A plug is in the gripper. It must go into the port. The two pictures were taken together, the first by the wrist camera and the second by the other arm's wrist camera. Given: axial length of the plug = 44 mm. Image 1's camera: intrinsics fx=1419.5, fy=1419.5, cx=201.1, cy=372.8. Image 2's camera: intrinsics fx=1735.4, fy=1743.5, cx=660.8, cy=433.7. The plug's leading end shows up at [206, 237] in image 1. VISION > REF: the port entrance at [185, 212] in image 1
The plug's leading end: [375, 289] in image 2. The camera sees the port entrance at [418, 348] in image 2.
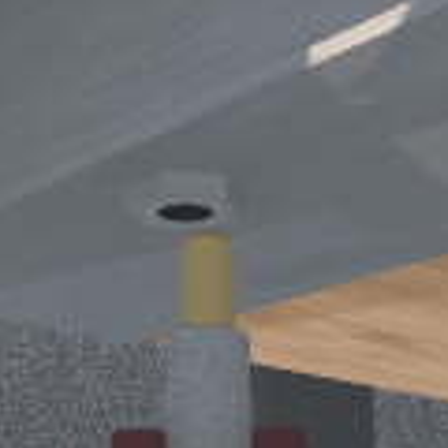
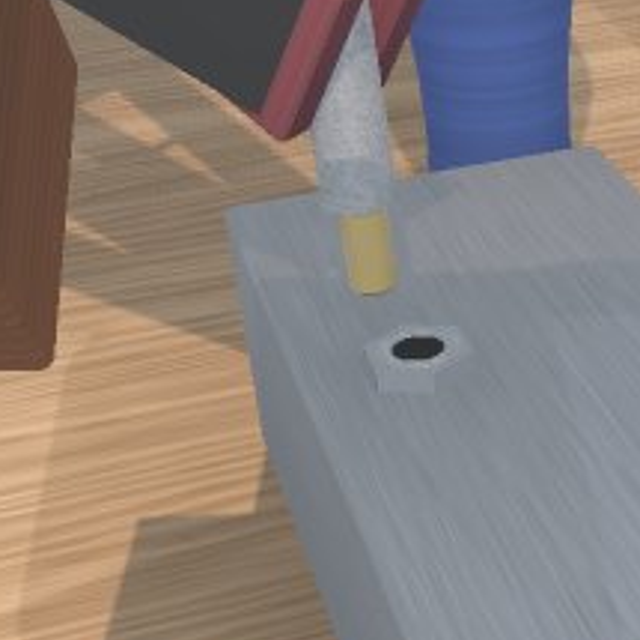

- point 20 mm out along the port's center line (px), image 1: [186, 391]
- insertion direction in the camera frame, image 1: [-0.01, -0.98, 0.21]
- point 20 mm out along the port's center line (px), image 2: [399, 186]
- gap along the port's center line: 5.0 mm
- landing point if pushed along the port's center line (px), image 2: [380, 328]
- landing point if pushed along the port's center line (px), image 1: [206, 191]

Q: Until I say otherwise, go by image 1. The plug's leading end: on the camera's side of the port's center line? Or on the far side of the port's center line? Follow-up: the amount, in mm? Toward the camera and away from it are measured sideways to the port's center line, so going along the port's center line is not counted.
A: 7.0 mm to the camera's side

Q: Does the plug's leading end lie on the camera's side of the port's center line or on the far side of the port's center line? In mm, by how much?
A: 7.0 mm to the camera's side

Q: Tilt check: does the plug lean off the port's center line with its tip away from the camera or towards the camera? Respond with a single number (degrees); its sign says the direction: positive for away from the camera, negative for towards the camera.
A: 3

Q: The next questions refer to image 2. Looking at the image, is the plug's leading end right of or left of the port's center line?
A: left

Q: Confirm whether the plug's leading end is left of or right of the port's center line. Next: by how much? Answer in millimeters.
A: 4.1 mm left

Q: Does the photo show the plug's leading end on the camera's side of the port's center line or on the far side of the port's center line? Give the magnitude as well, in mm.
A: 6.2 mm to the far side

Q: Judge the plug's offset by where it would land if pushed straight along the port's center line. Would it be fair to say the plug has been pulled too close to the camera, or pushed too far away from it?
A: pushed
